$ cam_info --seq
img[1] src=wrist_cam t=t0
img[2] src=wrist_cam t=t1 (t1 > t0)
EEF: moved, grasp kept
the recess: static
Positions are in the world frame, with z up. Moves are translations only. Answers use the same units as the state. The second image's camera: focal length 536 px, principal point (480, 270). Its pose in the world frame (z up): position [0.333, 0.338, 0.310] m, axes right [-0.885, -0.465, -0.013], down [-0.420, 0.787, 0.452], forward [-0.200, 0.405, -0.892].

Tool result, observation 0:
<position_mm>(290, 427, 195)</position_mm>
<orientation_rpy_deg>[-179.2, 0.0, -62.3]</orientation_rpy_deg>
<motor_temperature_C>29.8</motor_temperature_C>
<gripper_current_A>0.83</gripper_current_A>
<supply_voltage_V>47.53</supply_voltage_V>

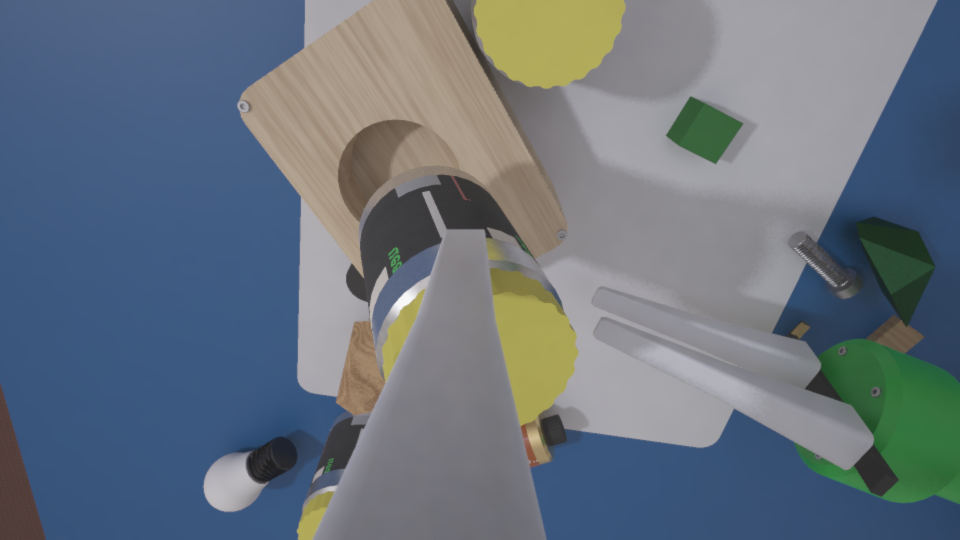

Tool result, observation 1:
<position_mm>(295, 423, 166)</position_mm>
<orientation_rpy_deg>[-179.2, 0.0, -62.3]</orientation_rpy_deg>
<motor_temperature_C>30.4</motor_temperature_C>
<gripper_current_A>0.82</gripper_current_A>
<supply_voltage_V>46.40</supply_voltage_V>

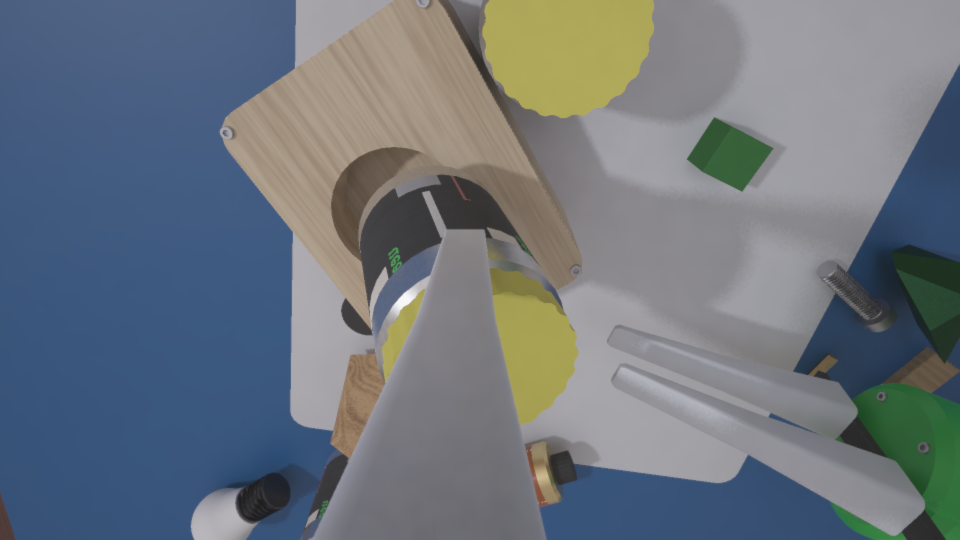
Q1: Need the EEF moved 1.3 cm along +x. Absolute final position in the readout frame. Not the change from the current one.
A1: (308, 423, 166)

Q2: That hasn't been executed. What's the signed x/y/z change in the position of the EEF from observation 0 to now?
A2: (5, -4, -29)

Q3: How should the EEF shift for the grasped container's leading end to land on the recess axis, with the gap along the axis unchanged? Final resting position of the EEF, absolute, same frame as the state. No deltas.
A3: (309, 431, 166)

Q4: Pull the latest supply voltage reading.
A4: 46.40 V
